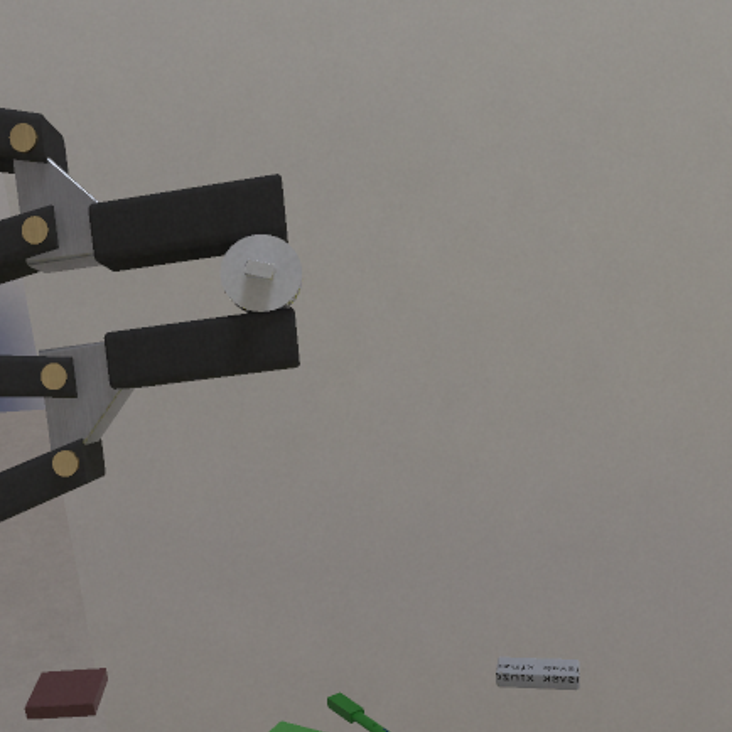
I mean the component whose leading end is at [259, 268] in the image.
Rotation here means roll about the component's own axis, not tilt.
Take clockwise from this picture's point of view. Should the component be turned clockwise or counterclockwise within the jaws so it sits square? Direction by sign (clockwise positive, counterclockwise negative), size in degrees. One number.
-19
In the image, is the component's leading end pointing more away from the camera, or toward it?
toward
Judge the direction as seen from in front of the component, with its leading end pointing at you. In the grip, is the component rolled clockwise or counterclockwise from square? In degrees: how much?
19 deg clockwise
